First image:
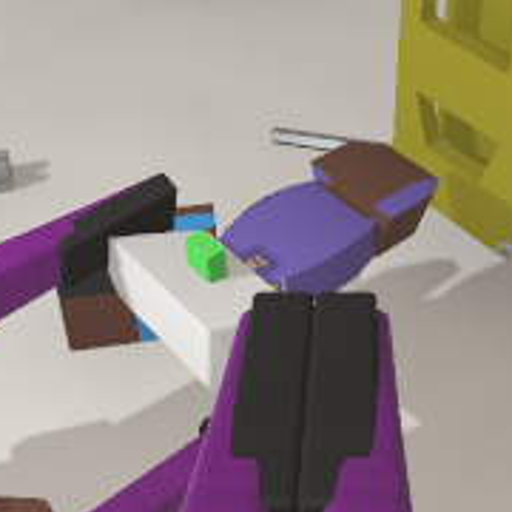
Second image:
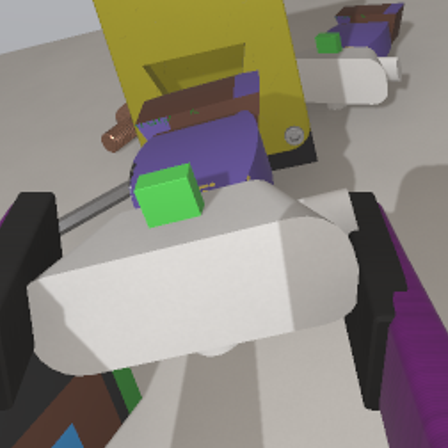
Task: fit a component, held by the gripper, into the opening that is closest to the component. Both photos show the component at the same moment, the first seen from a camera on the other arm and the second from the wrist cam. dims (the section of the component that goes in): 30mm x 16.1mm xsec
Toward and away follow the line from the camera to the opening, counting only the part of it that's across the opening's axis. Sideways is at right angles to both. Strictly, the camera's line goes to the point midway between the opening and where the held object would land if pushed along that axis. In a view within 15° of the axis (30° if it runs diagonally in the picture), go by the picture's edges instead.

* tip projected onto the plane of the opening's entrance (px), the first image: (468, 143)
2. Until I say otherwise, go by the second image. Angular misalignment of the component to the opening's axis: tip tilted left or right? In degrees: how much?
right, 1°
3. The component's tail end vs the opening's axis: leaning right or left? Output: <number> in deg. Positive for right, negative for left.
-1
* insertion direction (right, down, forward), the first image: [0.73, -0.38, 0.56]
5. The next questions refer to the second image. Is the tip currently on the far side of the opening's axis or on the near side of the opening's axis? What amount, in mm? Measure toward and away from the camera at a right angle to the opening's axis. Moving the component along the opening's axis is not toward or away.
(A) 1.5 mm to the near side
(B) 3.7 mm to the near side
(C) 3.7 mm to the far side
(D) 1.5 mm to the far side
B
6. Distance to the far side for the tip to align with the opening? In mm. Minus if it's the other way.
3.7
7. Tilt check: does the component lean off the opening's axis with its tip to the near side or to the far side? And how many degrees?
far side, 1°
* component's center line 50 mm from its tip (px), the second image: (198, 206)
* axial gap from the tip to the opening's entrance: 21.6 mm
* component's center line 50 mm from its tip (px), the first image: (260, 266)
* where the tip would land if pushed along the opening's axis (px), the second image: (214, 70)
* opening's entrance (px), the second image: (200, 80)
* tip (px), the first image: (412, 177)
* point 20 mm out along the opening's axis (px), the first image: (403, 171)
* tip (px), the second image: (212, 100)
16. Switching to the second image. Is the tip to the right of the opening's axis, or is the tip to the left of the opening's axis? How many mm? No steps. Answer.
right, 3.9 mm
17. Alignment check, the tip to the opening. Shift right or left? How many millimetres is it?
left, 3.9 mm
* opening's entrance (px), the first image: (454, 140)
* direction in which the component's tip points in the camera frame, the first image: [0.74, -0.36, 0.57]
